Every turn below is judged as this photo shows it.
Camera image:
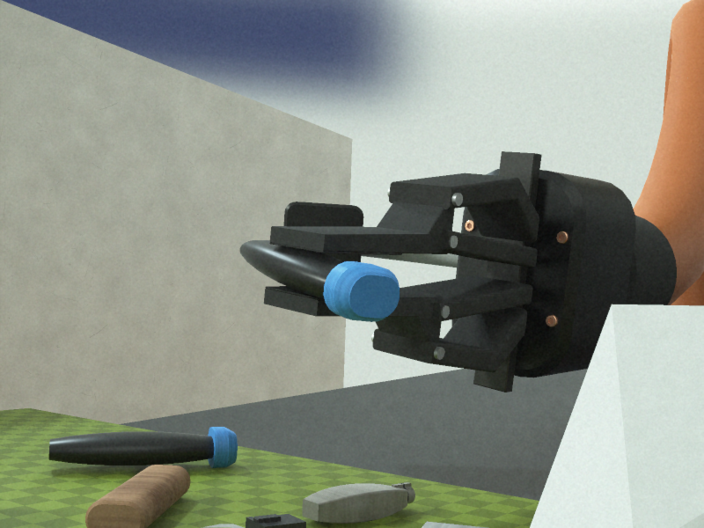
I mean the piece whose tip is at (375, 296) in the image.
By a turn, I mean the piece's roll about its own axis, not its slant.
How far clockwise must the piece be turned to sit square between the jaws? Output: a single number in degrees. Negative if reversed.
-4

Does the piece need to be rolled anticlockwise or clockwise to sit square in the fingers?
Anticlockwise
